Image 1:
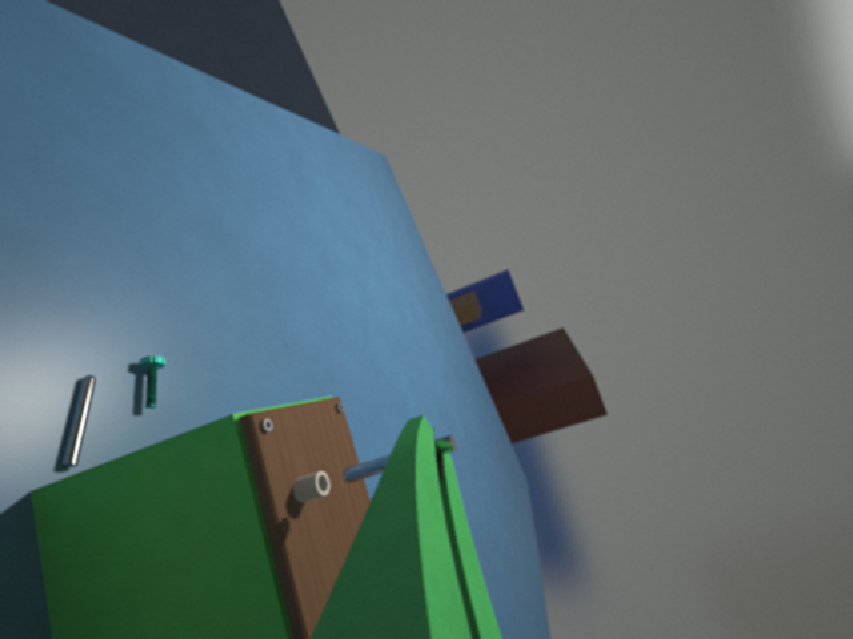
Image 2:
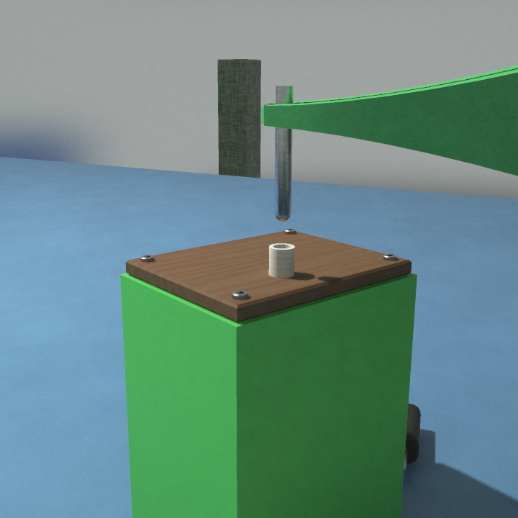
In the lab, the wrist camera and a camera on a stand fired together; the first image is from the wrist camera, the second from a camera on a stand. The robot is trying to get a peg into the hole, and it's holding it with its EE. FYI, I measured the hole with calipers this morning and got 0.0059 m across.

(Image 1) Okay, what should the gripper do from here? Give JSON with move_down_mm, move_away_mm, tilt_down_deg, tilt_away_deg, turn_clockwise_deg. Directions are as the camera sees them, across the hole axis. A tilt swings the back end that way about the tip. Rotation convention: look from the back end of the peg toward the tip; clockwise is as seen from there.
{"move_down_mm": -0.1, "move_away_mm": 0.1, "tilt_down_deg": 0, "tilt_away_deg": 0, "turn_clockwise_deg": 0}
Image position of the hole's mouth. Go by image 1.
[322, 483]
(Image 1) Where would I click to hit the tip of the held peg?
[343, 476]
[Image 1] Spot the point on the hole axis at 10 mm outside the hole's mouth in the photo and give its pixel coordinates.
[347, 475]
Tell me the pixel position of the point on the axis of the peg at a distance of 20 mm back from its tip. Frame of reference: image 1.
[393, 461]
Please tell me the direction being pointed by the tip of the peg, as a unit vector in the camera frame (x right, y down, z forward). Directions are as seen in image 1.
[-0.90, 0.36, 0.23]
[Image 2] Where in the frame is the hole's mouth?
[281, 246]
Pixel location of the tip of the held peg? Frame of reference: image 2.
[282, 221]
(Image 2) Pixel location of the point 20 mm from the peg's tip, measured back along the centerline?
[283, 158]
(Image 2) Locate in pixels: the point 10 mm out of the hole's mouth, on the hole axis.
[282, 216]
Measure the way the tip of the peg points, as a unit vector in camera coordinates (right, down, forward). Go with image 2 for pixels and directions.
[-0.01, 0.96, 0.26]
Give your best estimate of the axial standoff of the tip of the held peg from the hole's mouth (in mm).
8.4
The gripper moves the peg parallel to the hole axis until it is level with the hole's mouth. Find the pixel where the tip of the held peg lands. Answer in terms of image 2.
[282, 246]
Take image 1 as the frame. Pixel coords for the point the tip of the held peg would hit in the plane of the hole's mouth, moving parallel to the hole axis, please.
[322, 483]
